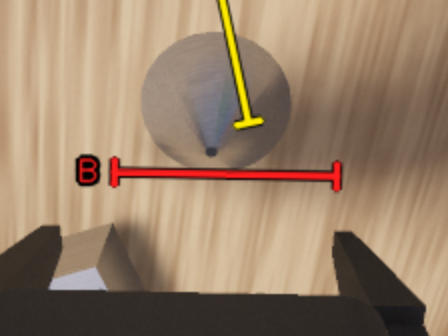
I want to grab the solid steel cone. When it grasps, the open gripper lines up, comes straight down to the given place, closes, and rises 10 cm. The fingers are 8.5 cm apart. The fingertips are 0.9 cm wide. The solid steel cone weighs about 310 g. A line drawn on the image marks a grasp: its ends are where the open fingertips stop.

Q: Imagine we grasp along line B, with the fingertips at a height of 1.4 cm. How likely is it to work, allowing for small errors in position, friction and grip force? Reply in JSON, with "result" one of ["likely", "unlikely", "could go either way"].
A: {"result": "unlikely"}
